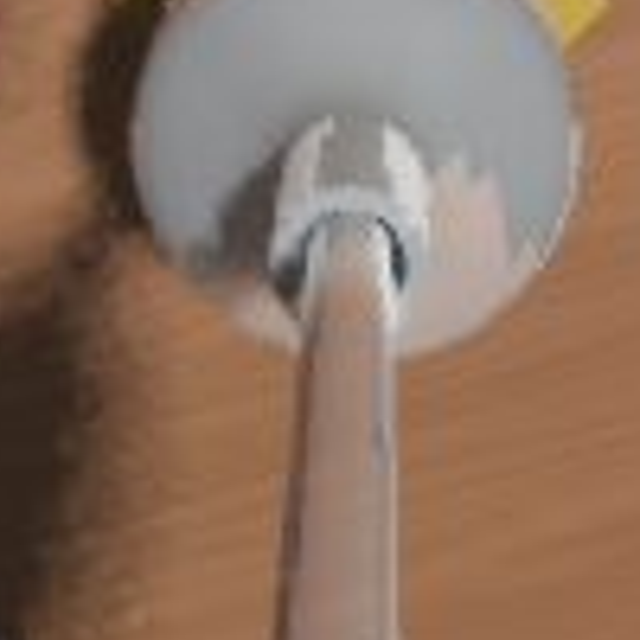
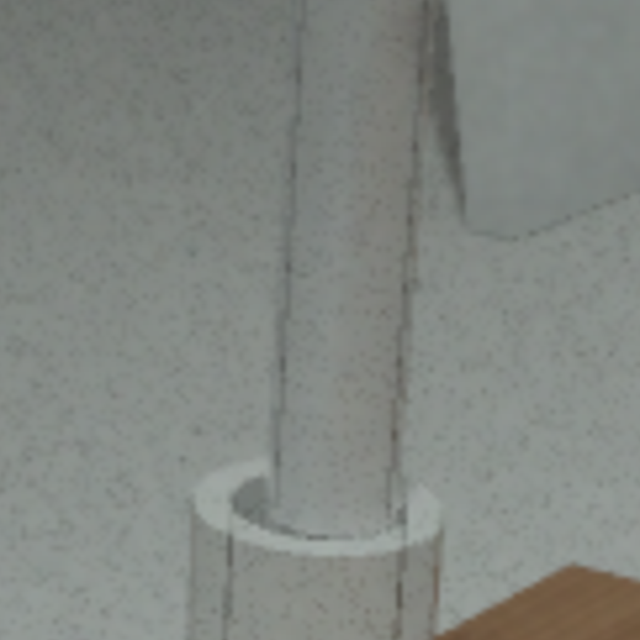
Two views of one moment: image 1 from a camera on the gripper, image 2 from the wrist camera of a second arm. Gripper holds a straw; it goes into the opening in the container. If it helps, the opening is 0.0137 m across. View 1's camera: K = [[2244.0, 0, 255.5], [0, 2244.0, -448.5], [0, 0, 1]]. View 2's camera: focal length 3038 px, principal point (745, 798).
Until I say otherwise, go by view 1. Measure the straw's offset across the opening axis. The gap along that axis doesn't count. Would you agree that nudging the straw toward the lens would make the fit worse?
Yes
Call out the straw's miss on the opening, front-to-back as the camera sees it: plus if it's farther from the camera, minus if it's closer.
-2 mm
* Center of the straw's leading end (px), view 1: (349, 252)
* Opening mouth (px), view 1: (349, 266)
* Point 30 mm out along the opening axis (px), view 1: (346, 361)
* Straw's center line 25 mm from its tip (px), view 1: (346, 329)
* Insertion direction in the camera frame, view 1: [0.05, -0.02, 1.00]
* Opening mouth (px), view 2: (319, 504)
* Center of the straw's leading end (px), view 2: (331, 511)
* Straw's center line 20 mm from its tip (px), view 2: (347, 265)
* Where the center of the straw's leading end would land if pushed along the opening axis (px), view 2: (331, 512)
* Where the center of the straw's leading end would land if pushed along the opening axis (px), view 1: (349, 252)
